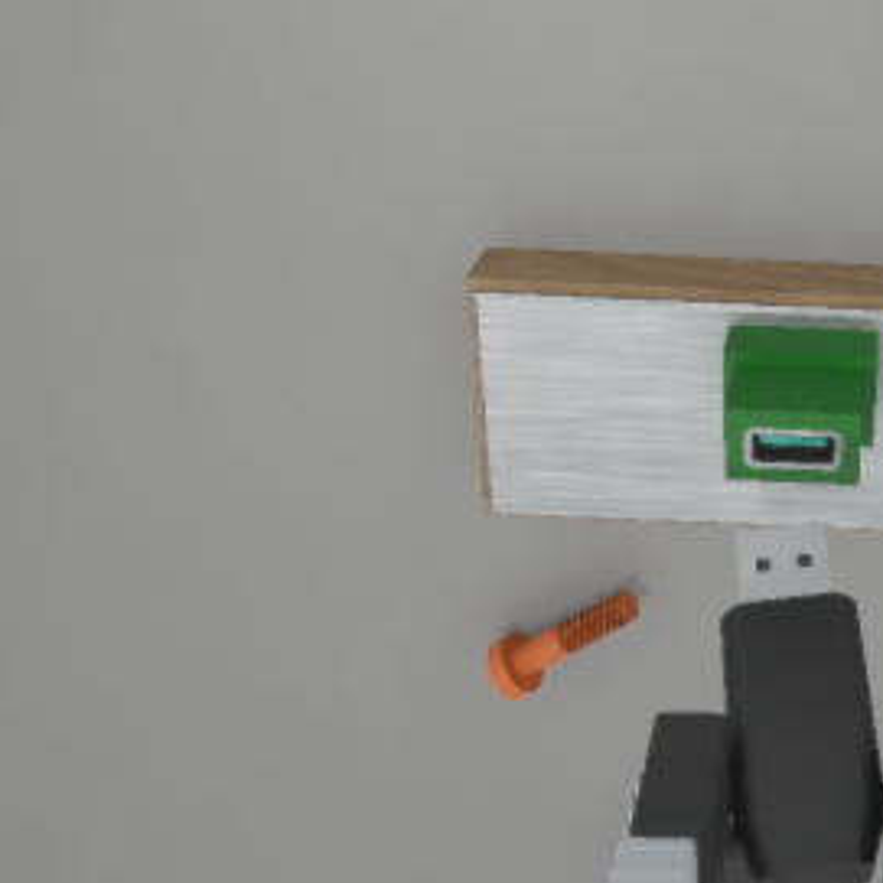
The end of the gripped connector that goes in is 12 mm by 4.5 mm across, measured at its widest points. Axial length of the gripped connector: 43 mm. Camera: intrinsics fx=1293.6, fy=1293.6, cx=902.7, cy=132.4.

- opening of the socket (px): (792, 449)
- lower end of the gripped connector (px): (780, 534)
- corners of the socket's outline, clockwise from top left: (751, 433), (835, 437), (834, 464), (750, 461)
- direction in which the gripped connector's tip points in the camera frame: [-0.16, -0.62, 0.76]
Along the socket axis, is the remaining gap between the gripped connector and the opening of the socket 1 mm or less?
no
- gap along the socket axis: 2.01 cm
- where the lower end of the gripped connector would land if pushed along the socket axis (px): (791, 444)
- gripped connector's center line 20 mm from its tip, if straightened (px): (765, 645)
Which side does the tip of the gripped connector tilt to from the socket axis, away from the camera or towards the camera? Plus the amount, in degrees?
16° towards
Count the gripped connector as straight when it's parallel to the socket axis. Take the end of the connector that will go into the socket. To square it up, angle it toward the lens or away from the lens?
Away from the lens
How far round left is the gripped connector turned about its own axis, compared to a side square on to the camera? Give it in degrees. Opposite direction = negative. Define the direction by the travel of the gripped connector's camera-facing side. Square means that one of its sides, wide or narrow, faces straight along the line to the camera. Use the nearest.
-3
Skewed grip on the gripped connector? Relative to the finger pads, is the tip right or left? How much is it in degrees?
10° left
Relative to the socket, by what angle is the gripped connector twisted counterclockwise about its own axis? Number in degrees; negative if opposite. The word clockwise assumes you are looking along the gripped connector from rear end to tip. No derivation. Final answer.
2
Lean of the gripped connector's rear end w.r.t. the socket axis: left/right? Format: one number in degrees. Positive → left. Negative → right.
-12
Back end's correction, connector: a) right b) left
b
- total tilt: 20°
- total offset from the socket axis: 0.08 cm
